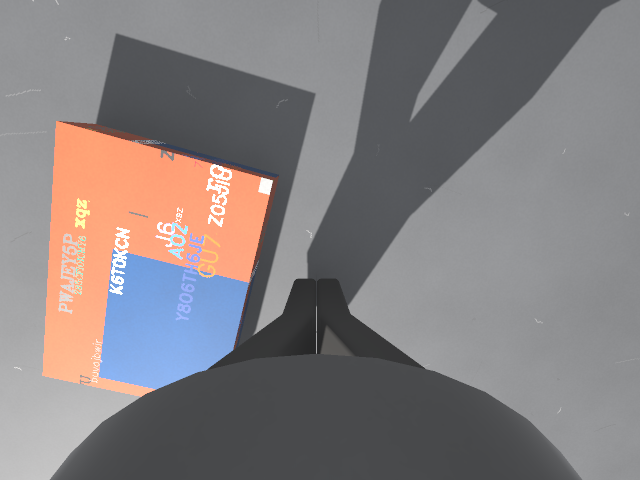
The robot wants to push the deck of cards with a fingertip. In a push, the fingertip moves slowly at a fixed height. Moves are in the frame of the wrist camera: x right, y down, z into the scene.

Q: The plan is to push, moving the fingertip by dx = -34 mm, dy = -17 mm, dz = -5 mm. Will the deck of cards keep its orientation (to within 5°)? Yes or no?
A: No

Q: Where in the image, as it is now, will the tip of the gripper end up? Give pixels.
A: (218, 262)

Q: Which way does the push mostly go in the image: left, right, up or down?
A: left

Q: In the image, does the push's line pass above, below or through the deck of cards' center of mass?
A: Above it
